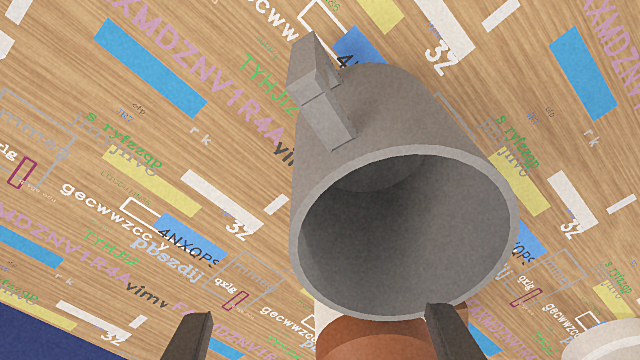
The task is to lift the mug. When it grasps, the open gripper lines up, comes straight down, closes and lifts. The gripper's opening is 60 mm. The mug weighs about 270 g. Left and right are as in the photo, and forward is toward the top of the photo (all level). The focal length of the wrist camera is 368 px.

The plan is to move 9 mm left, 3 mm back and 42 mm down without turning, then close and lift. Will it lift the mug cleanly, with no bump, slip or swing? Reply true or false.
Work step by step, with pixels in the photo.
Open fingertips: [214, 230] and [370, 224]
Their height above the table: 94 mm
Way in: clear.
The fingers overlap it by 7 mm from their tips.
Width at the pads: 3 mm
Once gripped, the pads press on it head-on.
Weight: about 270 g
Center of mass: [372, 161], 37 mm horizontally from the middle of where it's gripped
The pads can hold that.
Answer: true
